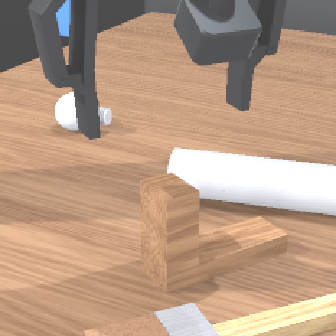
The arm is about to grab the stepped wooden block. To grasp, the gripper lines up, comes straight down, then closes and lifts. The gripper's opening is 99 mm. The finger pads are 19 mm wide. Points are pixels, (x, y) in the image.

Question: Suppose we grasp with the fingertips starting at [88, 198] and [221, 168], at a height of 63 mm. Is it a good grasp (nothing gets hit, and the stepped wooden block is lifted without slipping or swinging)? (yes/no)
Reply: yes
